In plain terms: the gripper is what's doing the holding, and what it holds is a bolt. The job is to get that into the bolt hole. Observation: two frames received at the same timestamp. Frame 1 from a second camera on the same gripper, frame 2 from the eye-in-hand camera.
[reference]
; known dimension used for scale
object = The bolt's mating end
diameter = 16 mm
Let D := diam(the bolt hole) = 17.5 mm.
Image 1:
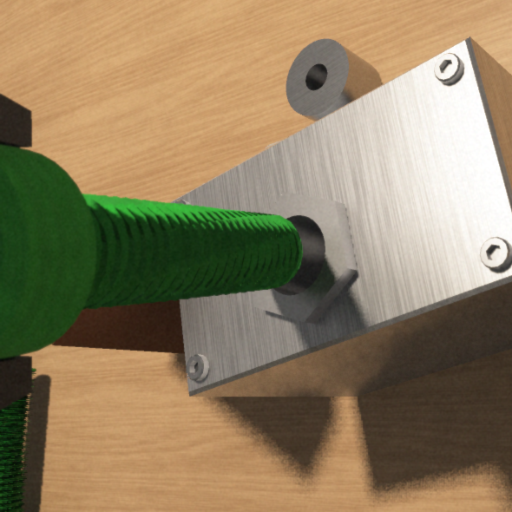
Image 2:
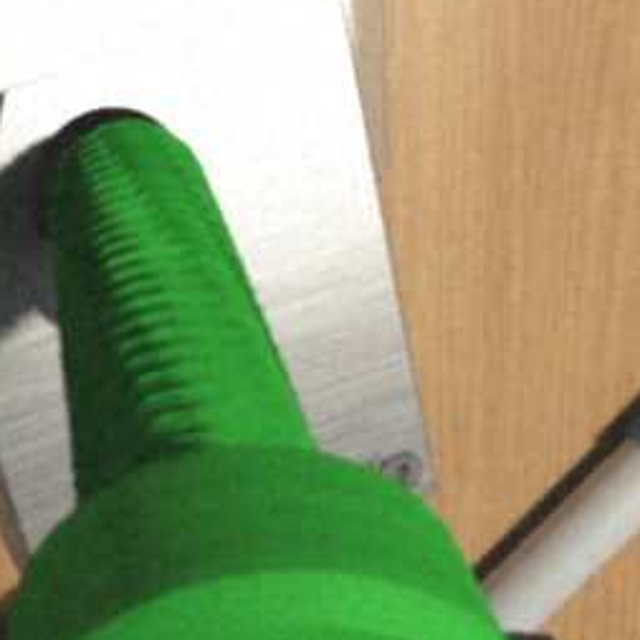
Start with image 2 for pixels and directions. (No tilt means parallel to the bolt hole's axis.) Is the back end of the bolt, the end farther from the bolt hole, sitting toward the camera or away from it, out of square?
Toward the camera
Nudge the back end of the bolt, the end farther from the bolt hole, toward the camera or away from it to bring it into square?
Away from it
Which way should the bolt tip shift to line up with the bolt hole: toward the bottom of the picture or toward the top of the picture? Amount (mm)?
0.2 mm down
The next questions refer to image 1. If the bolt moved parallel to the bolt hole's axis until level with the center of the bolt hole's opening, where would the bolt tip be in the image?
(291, 257)
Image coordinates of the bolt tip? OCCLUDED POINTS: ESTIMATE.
(269, 251)
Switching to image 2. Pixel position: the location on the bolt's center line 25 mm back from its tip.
(153, 309)
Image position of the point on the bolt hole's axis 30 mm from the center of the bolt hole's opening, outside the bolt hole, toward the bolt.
(212, 230)
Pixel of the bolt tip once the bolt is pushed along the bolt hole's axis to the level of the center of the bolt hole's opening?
(106, 187)
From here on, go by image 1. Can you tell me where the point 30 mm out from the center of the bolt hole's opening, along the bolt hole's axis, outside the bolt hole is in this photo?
(181, 226)
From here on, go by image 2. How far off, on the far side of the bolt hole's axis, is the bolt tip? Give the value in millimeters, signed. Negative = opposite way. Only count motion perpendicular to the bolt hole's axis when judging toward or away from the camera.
-0.6
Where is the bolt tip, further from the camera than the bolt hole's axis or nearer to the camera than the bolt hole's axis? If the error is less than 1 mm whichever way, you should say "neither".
neither
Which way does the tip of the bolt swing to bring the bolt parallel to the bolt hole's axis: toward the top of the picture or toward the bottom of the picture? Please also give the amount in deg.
18 degrees down
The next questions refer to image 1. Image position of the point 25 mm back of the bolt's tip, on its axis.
(199, 251)
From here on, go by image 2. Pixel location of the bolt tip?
(125, 194)
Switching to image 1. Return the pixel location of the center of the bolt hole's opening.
(293, 254)
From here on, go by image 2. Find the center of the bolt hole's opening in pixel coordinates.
(110, 191)
